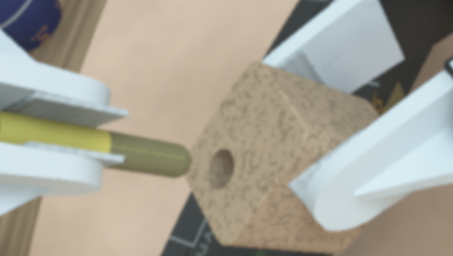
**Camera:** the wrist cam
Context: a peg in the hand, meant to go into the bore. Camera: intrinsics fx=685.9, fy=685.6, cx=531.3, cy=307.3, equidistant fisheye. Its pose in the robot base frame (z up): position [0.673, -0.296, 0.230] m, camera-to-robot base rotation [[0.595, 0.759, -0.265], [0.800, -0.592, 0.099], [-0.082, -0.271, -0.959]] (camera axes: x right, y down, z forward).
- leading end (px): (187, 163)
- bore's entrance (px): (220, 169)
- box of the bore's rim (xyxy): [208, 148, 234, 189]
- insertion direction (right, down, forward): [0.42, -0.01, 0.91]
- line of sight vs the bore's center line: 52°
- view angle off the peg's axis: 55°
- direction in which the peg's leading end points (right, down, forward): [0.42, -0.01, 0.91]
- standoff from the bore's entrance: 7.6 mm
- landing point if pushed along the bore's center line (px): (220, 169)
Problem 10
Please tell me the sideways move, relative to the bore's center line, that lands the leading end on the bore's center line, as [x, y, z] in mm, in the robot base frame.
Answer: [0.0, 0.0, 0.0]
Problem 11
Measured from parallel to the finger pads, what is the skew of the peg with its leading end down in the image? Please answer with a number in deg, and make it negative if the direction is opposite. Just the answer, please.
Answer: 0
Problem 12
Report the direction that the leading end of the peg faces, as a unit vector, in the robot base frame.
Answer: [0.00, 0.43, -0.90]
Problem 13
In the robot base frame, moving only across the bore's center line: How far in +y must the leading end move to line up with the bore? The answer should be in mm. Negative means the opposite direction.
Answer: 0.0
